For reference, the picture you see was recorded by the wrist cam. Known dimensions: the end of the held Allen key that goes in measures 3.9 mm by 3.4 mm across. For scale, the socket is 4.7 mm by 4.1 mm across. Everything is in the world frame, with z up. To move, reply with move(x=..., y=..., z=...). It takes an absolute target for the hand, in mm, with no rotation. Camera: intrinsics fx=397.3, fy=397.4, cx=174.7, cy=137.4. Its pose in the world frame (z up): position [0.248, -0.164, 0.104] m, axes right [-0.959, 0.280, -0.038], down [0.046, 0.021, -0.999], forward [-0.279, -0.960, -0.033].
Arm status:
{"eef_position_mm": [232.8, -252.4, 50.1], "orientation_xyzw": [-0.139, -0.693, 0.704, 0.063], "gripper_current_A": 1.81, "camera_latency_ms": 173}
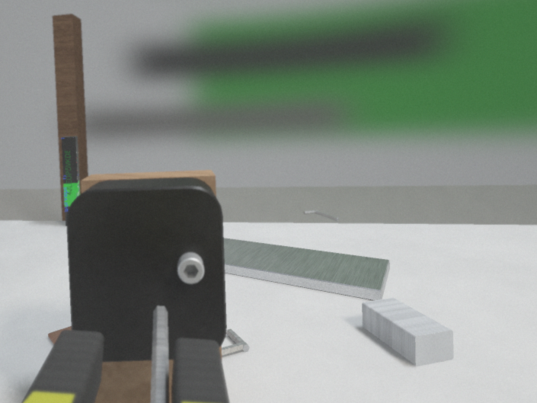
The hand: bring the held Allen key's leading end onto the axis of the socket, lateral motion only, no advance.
move(x=223.9, y=-249.8, z=57.7)
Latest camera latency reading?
173 ms
